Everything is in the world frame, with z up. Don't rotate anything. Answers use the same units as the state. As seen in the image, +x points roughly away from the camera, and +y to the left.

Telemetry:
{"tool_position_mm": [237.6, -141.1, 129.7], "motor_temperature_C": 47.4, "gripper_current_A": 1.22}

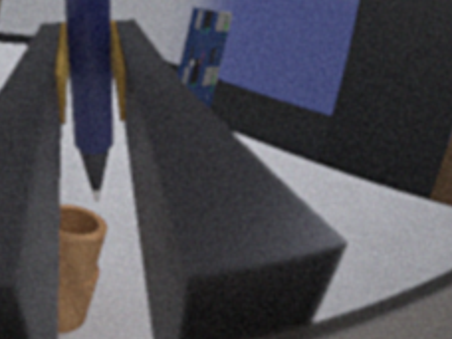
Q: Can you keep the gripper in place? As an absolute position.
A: [237.6, -141.1, 129.7]
